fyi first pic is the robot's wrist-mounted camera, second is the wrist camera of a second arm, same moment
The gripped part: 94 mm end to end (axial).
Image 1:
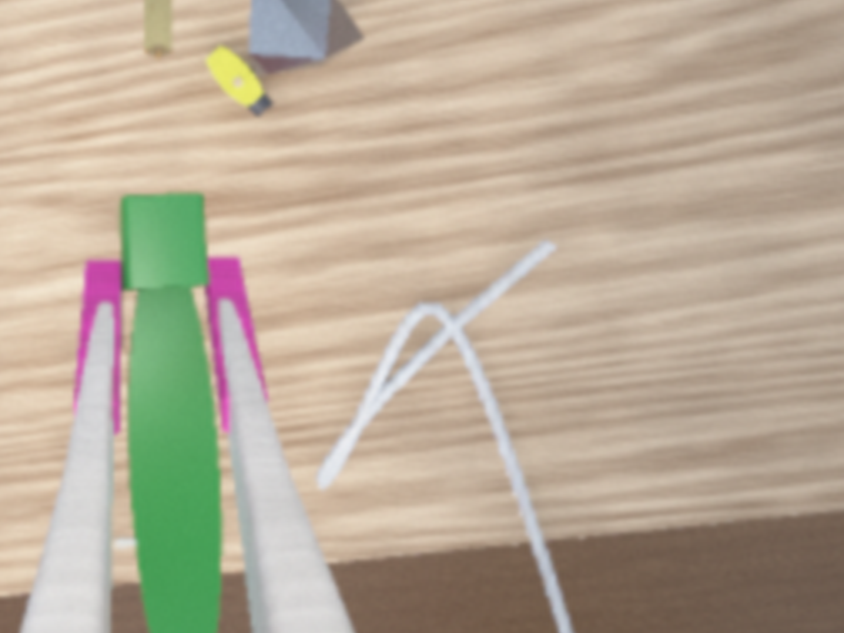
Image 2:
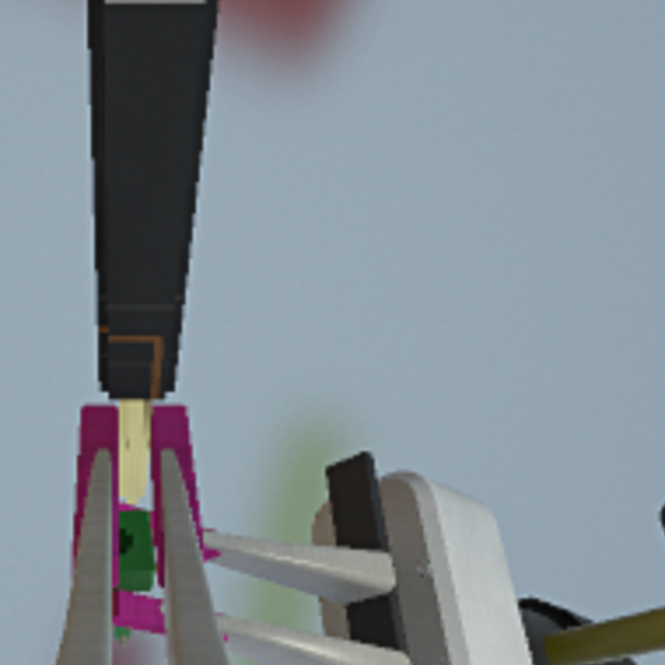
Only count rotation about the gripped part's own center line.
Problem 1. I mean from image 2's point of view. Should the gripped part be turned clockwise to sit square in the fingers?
yes
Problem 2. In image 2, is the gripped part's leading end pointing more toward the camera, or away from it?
toward
